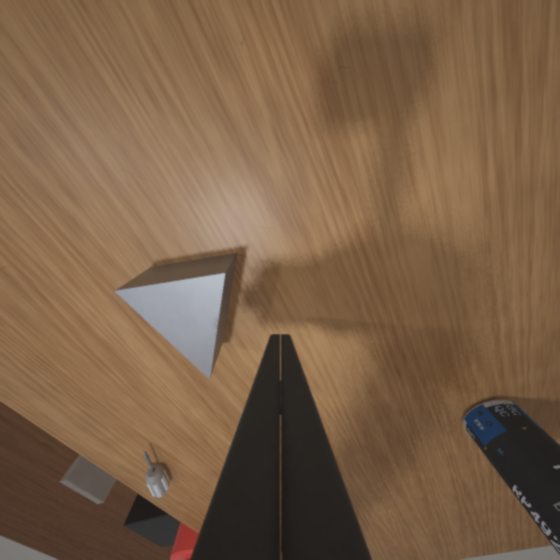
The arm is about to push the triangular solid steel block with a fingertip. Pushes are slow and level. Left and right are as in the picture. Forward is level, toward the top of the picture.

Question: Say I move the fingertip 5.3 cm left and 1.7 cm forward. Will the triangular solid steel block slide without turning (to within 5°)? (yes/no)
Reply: yes

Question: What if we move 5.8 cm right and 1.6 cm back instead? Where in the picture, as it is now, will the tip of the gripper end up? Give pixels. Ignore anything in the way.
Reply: [363, 354]

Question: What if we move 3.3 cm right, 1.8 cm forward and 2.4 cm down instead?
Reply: [325, 294]
